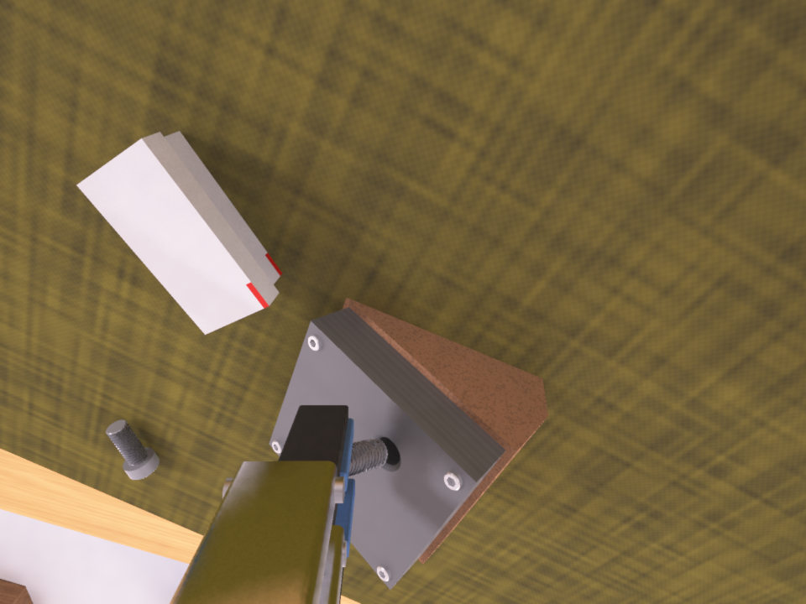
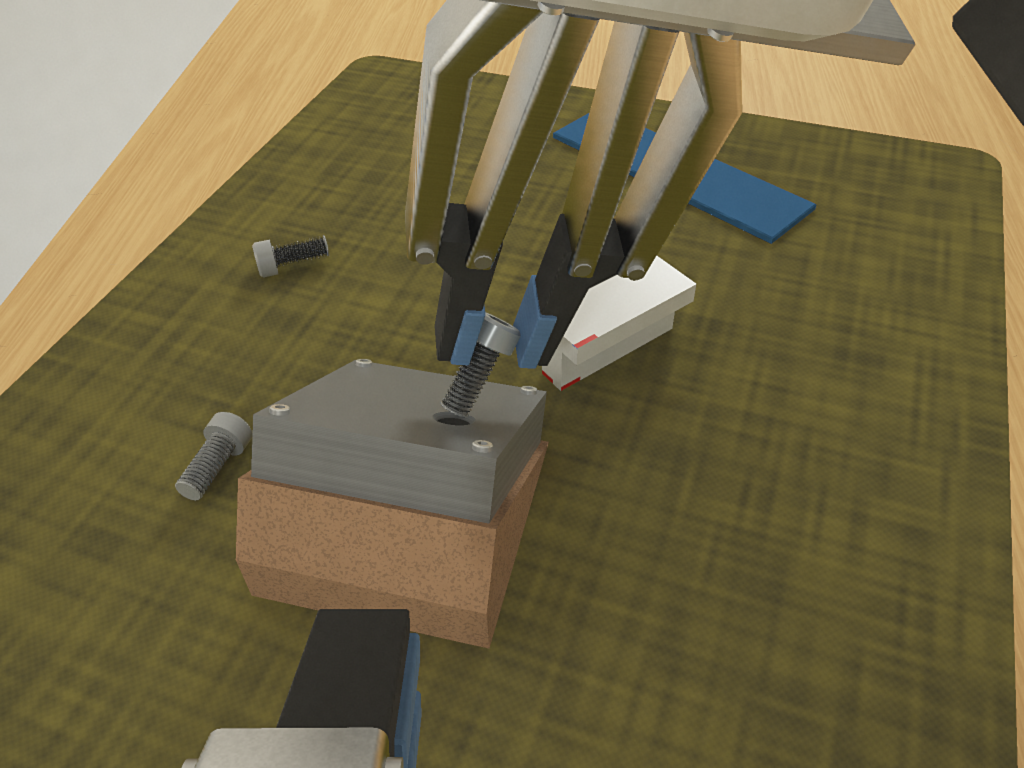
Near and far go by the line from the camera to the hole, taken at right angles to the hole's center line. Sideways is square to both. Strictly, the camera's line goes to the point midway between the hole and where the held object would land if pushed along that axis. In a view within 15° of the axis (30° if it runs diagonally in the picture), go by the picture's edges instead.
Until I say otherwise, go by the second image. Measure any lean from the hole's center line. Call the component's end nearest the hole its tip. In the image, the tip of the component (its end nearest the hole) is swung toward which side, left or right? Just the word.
left
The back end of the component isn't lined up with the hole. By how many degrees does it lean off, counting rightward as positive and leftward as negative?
+21.3°
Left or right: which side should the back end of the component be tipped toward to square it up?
Left
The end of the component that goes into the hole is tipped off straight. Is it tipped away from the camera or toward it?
toward
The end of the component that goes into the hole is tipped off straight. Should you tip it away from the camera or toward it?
away
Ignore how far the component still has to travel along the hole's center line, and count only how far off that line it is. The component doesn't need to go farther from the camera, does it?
No, it doesn't.
